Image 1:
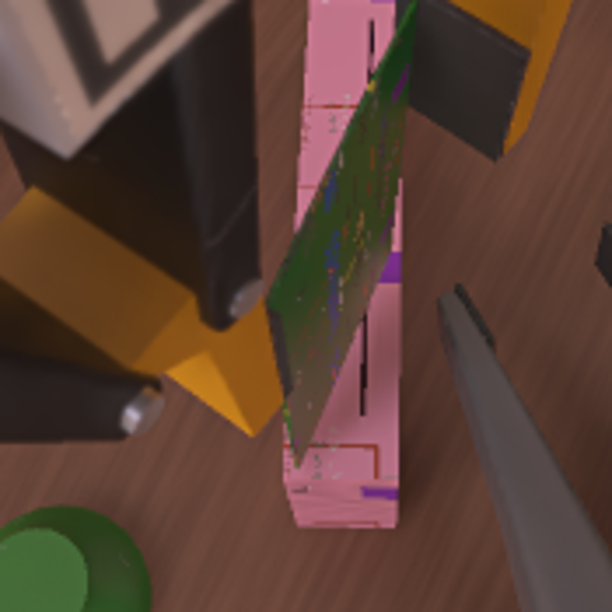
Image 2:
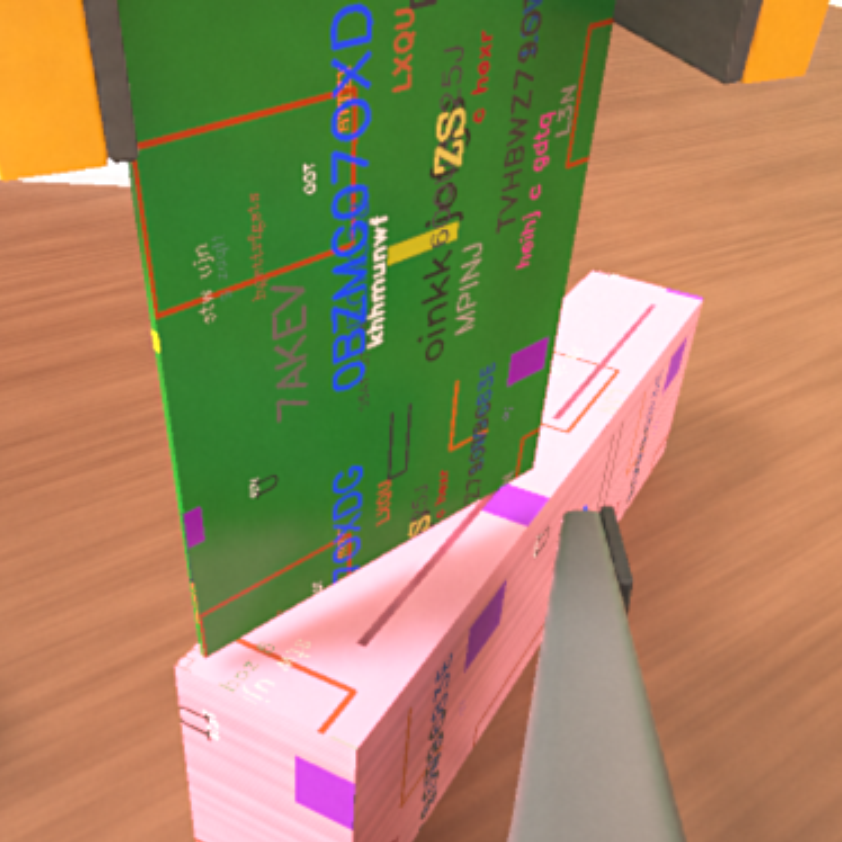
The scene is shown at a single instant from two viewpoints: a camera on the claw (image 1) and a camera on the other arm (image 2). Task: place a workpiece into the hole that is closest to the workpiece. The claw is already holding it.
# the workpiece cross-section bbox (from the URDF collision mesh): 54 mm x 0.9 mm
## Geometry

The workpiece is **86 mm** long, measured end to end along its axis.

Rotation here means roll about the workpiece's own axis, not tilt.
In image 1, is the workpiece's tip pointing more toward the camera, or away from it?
away
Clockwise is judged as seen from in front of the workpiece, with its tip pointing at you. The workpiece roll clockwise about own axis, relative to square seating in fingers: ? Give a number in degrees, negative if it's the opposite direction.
17
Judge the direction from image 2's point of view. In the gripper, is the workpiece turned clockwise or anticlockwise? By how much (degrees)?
anticlockwise, 17 degrees
